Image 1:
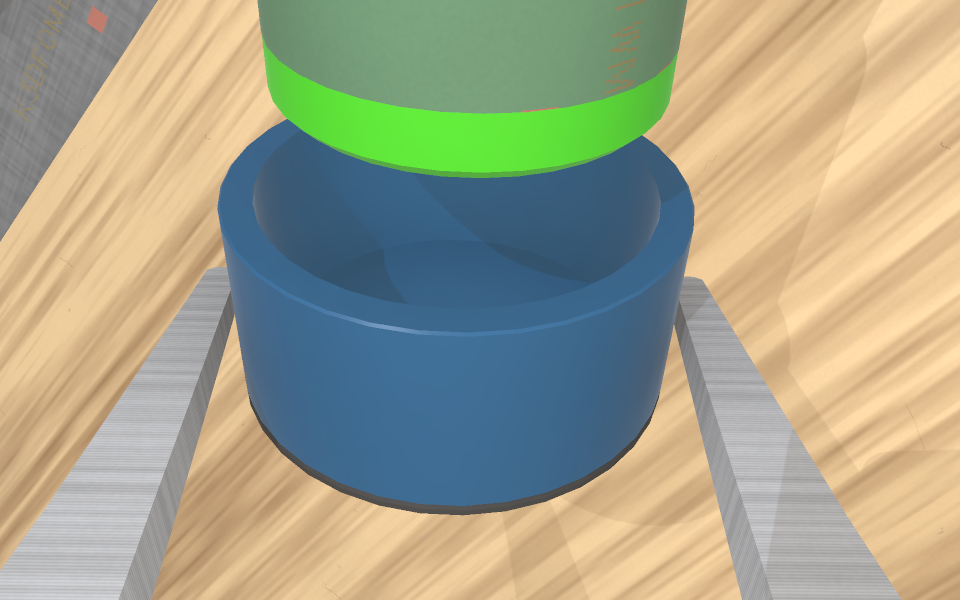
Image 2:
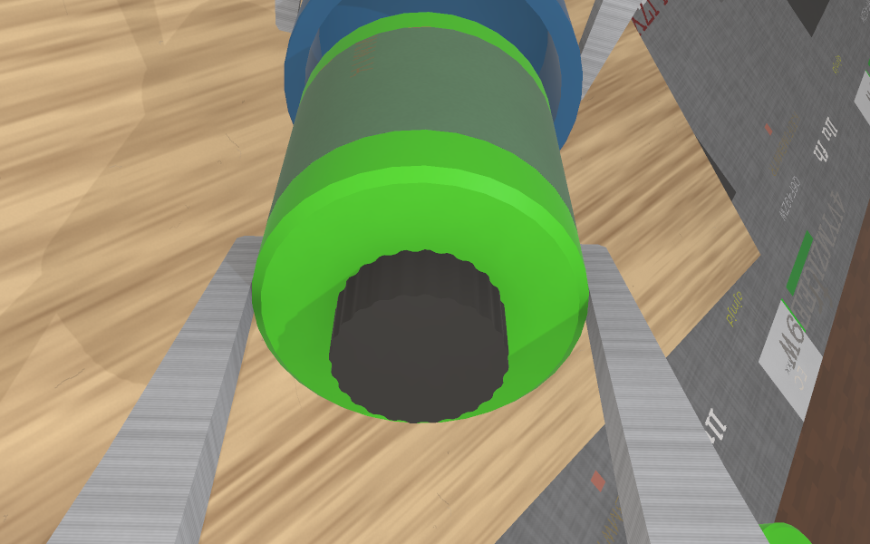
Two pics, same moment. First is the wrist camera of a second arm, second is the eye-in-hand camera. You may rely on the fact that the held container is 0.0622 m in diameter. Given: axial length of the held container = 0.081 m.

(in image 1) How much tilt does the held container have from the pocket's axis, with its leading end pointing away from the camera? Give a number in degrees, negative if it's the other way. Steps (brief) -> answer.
If it were straight, the held container would be seen about 65° from end-on
It's seen about 65° from end-on
Its back end leans 65 - 65 = 0°
Answer: 0
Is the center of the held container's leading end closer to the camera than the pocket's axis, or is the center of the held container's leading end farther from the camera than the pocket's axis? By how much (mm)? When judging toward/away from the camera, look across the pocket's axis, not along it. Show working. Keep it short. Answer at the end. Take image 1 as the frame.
Image 1: leading end at (470,83), pocket at (458,183)
Image 2: leading end at (424,131), pocket at (433,93)
Let g be the gap along the axis, d the offset away from image 1's camera, and s the offset to the right in image 1
s ≈ 1.5 mm
In image 1 it looks 15.7 mm out along the axis: 0.86 g + 0.51 d = 15.7
In image 2 it looks 9.1 mm out along the axis: 0.45 g + 0.87 d - 0.22 s = 9.1
Solving: g = 17.1 mm, d = 2.0 mm
Answer: 2.0 mm farther
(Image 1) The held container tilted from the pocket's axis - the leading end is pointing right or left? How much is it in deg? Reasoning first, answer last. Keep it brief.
Leading end at (470,83)
10 mm back along its center line: (471,22)
If it were straight, that would be at (471,22)
The difference has a component of 0.0 px right
At about 6.63 px/mm, that's 0.0 / 6.63 = 0.0 mm
Its back end leans asin(0.0 / 10) = 0° that way
Answer: 0°
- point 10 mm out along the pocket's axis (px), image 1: (459,129)
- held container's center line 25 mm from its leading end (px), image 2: (423,185)
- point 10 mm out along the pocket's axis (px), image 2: (433,111)
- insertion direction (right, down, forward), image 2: [0.00, -0.62, 0.78]
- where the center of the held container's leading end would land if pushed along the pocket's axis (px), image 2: (425,99)
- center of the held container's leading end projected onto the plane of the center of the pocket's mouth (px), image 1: (467,177)
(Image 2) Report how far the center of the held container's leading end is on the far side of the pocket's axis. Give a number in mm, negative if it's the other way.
1.7
